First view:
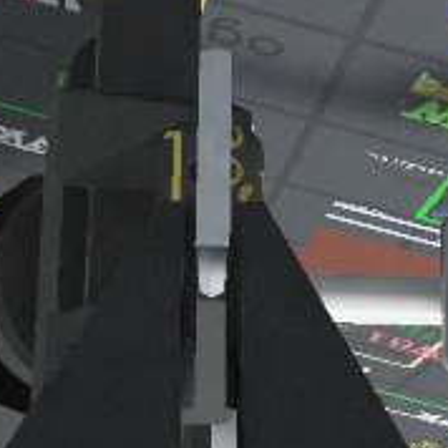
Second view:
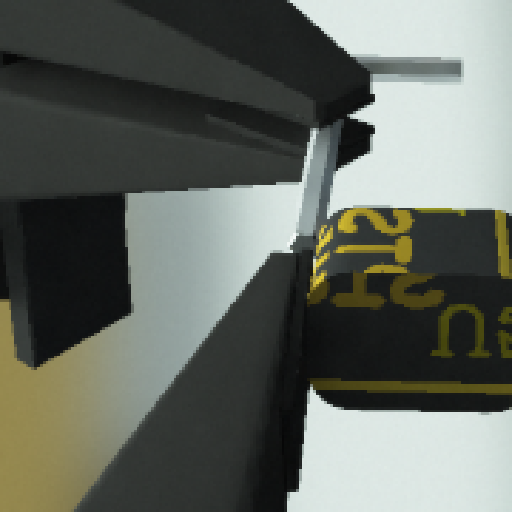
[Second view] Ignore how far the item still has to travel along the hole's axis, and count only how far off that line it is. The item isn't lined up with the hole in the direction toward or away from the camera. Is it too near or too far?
Too near

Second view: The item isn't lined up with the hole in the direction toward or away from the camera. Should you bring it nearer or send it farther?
Farther

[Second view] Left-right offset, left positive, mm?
18.7 mm

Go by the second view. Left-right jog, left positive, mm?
-18.7 mm
